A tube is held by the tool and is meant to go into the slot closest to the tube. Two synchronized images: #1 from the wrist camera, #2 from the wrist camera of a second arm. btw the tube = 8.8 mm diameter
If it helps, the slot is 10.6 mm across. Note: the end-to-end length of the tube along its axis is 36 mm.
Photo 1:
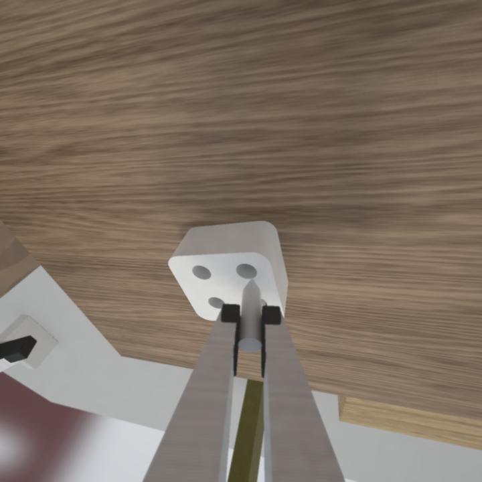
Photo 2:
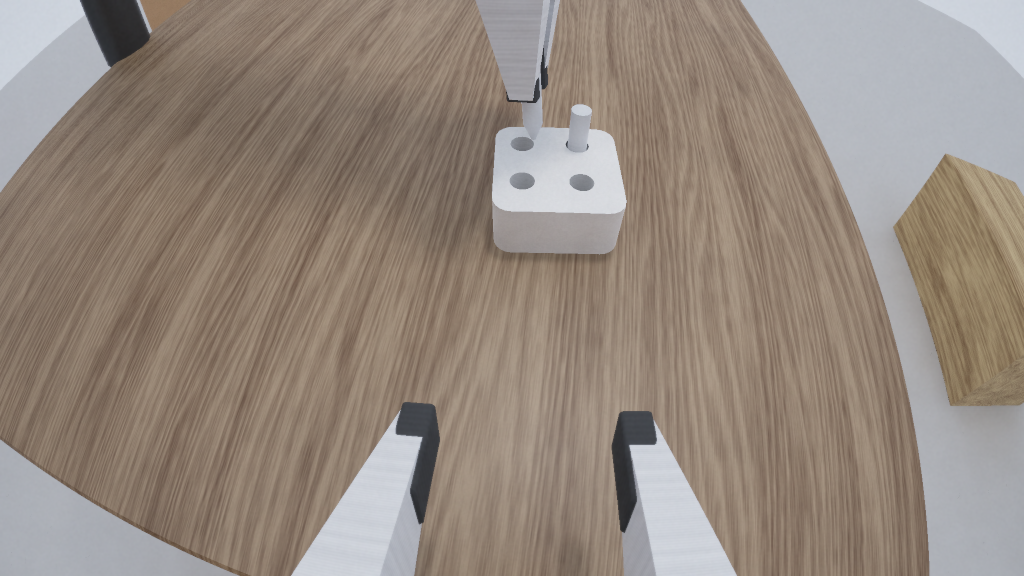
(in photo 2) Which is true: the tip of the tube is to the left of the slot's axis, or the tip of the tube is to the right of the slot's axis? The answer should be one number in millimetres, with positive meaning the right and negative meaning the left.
5.1
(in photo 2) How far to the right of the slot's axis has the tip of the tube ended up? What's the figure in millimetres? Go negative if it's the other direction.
5.1
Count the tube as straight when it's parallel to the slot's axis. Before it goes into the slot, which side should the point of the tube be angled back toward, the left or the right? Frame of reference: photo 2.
It should be angled back toward the left.
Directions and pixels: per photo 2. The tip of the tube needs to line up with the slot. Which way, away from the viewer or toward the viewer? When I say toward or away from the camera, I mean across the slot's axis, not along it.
Toward
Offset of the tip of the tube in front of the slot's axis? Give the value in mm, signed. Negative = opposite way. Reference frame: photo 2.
-2.1
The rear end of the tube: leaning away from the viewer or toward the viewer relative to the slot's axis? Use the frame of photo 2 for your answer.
Away
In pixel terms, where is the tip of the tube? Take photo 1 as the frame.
[252, 280]
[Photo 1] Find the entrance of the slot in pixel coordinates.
[246, 271]
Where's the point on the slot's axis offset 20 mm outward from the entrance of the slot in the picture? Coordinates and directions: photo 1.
[236, 304]
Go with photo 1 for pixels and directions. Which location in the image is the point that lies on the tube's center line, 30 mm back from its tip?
[250, 331]
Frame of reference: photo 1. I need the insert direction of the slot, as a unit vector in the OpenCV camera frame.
[0.22, -0.62, 0.75]
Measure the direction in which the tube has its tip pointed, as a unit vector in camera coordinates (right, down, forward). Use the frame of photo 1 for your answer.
[0.05, -0.54, 0.84]
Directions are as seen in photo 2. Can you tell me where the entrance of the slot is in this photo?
[522, 143]
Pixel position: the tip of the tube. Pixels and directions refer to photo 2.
[533, 138]
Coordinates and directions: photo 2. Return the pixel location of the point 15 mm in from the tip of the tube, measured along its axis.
[532, 108]
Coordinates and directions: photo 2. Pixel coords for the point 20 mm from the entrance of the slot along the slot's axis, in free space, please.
[523, 107]
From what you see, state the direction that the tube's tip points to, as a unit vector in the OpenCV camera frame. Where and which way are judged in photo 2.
[0.07, 0.71, 0.70]
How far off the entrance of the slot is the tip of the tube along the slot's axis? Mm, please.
1.5 mm
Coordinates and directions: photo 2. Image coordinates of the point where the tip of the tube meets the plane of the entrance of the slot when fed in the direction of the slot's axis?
[533, 141]
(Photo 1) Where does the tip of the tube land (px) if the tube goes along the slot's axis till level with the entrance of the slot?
[252, 278]
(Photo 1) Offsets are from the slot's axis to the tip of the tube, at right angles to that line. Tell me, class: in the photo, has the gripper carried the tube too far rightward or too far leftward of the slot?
It has carried it too far rightward.
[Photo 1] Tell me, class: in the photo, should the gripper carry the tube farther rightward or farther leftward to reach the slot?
It should carry it farther leftward.
